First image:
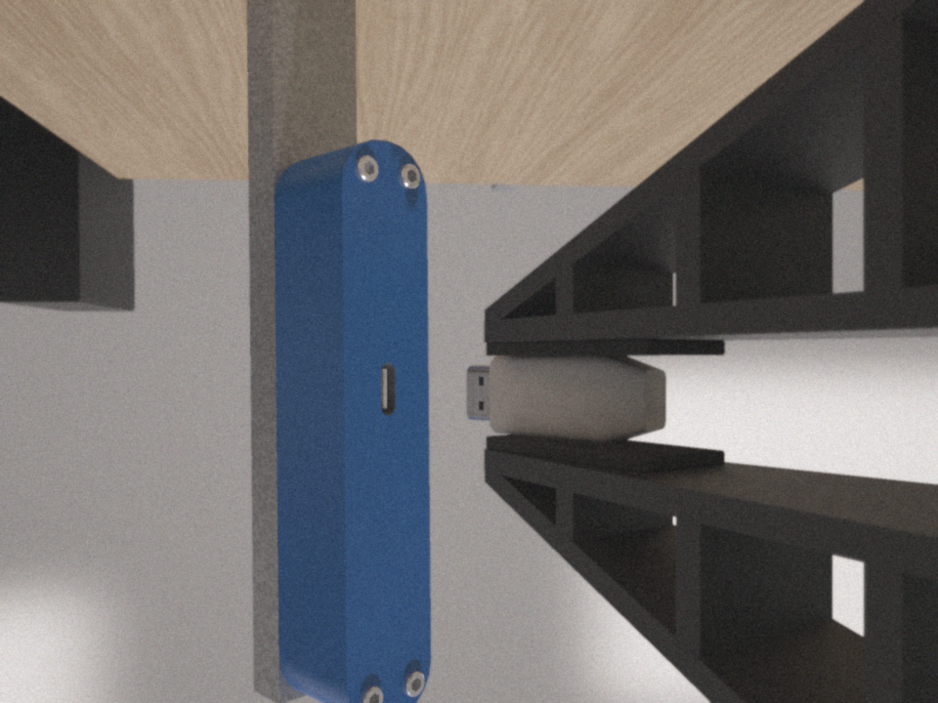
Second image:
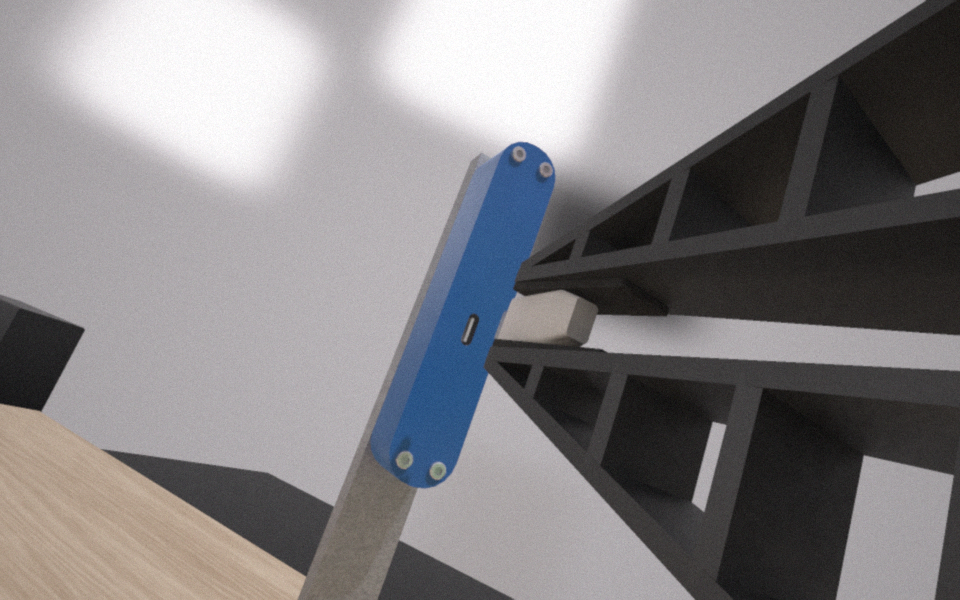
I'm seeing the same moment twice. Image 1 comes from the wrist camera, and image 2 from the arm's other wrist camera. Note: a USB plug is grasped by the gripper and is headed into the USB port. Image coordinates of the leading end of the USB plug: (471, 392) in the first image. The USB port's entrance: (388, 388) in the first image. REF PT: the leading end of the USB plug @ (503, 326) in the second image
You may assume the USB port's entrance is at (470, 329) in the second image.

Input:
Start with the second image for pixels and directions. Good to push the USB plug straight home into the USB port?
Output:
Yes. It's lined up and straight, so slide it straight in.
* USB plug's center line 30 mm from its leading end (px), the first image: (638, 399)
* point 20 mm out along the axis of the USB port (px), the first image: (472, 392)
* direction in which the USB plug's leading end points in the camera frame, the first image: [-0.70, 0.00, 0.71]
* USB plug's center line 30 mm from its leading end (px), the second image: (574, 321)
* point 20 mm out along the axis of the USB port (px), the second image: (503, 326)
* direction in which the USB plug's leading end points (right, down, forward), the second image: [-0.42, 0.08, 0.91]
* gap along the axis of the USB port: 19.8 mm
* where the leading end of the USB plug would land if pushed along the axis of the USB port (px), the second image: (470, 329)
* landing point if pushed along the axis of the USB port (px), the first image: (388, 389)
